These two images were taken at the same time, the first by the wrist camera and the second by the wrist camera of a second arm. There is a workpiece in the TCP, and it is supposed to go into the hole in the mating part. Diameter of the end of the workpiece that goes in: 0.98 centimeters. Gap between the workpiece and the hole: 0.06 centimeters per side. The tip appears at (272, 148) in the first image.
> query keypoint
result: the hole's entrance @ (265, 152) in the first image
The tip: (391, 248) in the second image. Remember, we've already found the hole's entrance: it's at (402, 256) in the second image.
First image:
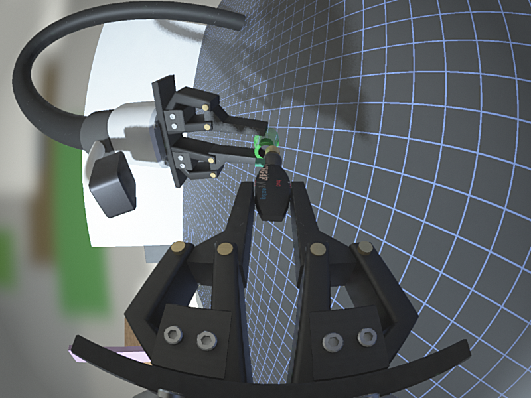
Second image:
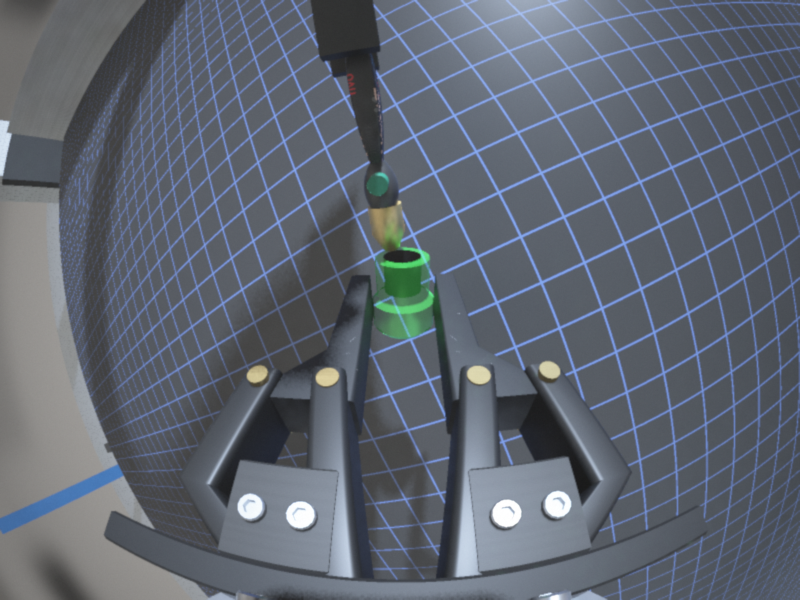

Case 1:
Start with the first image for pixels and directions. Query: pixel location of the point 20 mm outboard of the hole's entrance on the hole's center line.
(265, 168)
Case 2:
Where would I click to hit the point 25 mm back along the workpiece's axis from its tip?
(272, 166)
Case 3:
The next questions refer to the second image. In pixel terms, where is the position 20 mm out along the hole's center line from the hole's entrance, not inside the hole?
(400, 187)
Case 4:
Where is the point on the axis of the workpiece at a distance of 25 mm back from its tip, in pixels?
(378, 166)
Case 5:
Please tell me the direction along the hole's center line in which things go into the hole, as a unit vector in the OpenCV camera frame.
[0.02, 0.88, 0.48]
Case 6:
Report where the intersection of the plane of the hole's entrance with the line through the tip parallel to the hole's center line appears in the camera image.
(391, 251)
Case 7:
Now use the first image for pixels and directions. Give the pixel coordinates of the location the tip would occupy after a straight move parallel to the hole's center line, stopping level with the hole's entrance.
(272, 148)
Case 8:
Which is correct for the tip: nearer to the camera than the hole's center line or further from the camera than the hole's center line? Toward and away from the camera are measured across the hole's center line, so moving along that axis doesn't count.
nearer
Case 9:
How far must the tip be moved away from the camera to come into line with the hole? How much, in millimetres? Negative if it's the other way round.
+3.1
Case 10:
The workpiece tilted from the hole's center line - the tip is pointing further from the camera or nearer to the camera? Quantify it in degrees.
7° further
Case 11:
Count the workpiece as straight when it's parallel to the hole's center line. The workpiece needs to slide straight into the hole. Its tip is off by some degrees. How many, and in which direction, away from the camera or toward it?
7 degrees, away from the camera.
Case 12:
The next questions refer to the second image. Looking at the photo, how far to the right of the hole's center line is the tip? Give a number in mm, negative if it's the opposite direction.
-3.2
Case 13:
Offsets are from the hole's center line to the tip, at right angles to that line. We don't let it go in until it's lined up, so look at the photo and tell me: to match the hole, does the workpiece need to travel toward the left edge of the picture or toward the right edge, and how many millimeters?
Toward the right edge, 3.2 mm
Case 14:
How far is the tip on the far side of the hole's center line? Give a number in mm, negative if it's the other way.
+4.6
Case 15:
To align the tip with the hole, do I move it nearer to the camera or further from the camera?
nearer
